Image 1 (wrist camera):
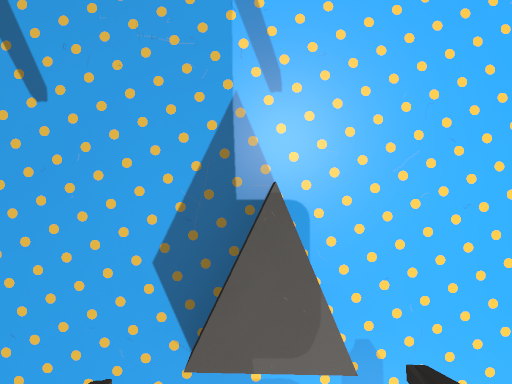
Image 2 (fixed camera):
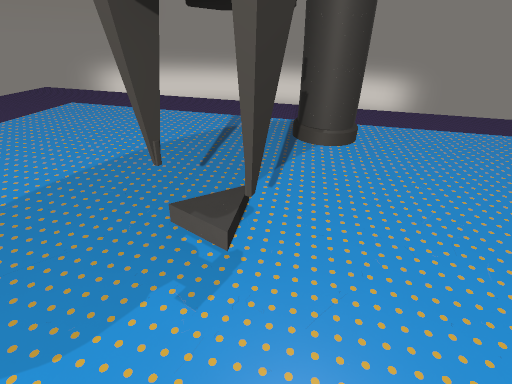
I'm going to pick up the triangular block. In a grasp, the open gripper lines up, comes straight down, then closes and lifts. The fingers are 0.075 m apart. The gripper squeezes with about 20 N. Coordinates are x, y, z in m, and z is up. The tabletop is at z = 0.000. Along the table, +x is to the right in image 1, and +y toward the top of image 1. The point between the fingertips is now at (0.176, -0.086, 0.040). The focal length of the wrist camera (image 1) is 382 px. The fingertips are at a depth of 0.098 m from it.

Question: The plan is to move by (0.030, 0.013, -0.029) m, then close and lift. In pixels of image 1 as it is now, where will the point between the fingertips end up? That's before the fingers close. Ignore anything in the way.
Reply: (348, 298)

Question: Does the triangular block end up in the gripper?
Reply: No
